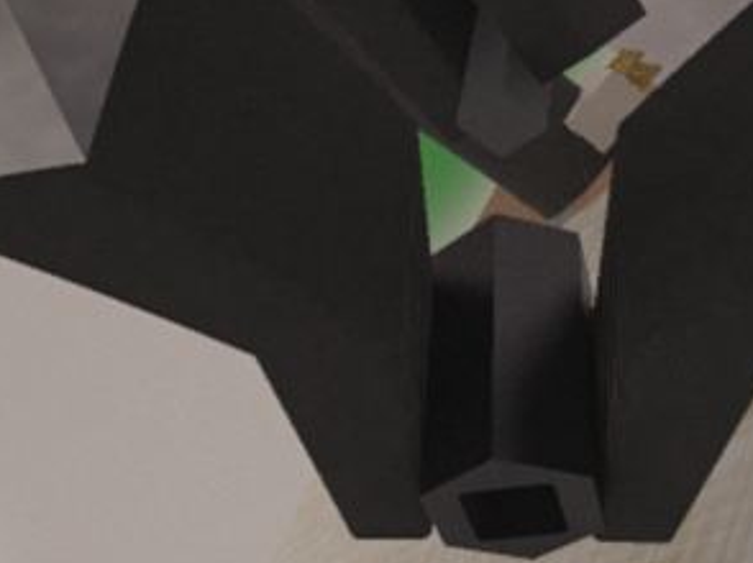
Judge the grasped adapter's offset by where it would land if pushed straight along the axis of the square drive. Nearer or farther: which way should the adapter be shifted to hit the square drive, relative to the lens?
Farther
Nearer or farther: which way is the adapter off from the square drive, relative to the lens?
Nearer
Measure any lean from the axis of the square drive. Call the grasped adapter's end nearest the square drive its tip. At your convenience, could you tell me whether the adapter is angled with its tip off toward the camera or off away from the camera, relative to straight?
Away
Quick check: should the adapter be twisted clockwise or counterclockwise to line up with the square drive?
counterclockwise
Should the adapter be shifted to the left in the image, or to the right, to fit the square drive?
It should be shifted to the left.
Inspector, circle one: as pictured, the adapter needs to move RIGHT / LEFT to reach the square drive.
Left
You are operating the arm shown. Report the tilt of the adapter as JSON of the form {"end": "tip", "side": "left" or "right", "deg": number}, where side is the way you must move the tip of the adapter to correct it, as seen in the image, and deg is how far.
{"end": "tip", "side": "right", "deg": 4.4}
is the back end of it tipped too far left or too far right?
right
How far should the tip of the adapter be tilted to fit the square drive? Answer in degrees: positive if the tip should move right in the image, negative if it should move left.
+4.4°
